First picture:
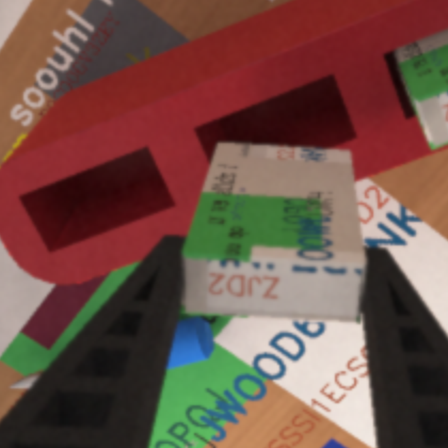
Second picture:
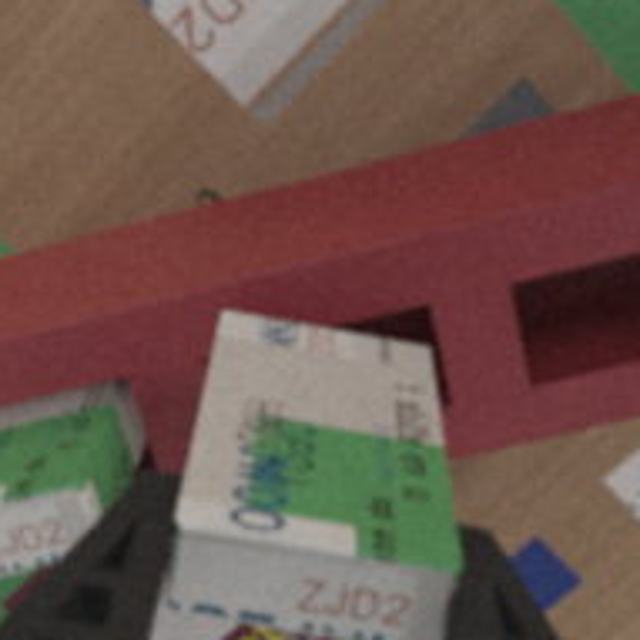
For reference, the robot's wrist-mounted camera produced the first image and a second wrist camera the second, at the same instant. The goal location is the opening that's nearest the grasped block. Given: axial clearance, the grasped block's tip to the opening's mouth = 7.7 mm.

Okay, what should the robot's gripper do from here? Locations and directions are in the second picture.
Tilt the grasped block's tail end 2 degrees closer to the camera, pivoting on its tip. Twist it 25 degrees counterclockwise, as seen from its tail end. Shift the grasped block 5.0 mm farther from the camera. Then guide it straight in.

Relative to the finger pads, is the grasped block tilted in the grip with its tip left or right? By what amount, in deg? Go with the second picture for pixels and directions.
1 degree left
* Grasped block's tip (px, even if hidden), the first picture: [282, 169]
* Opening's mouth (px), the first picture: [275, 133]
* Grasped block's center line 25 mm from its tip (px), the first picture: [278, 213]
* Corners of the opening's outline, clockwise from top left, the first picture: [193, 128], [333, 73], [357, 138], [220, 189]
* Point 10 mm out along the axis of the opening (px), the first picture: [274, 148]
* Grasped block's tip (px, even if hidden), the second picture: [319, 363]
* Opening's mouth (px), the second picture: [328, 382]
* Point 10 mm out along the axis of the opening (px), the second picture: [326, 408]
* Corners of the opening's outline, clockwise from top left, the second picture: [201, 358], [429, 303], [453, 405], [232, 456]
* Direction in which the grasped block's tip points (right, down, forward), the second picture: [0.02, -0.47, 0.88]
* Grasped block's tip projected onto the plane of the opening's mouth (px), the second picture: [320, 344]
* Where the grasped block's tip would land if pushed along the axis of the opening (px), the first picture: [283, 156]
